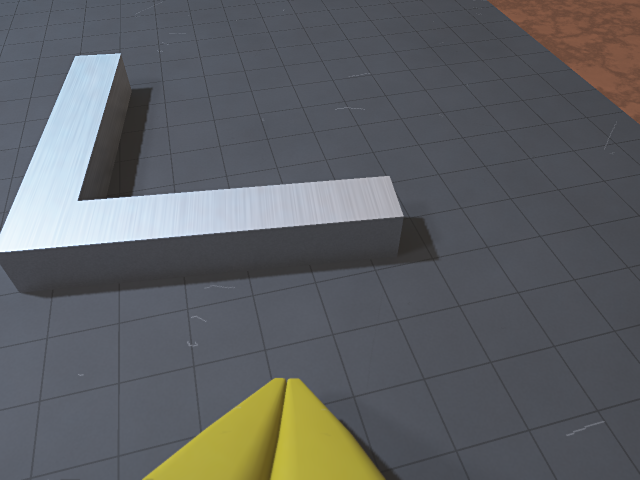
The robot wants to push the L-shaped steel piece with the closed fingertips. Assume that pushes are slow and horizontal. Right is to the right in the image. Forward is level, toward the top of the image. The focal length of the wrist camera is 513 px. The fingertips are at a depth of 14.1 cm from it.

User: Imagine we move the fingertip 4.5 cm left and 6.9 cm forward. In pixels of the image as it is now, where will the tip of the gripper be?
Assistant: (172, 222)

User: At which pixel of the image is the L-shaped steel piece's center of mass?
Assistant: (147, 184)

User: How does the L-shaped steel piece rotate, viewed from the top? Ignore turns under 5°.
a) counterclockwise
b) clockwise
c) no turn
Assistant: c
